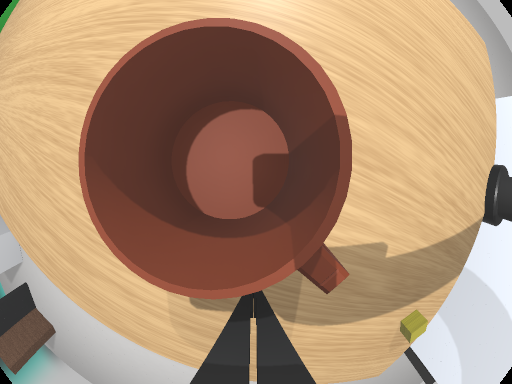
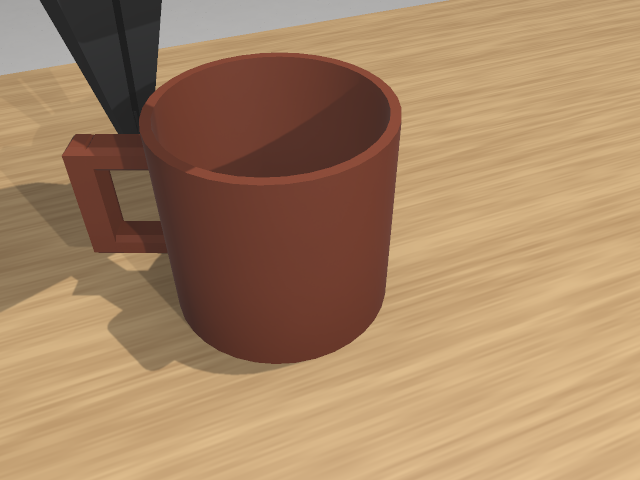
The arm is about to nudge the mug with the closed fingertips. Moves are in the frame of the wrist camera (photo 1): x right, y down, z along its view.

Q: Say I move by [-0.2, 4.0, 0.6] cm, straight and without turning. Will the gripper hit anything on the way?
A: No
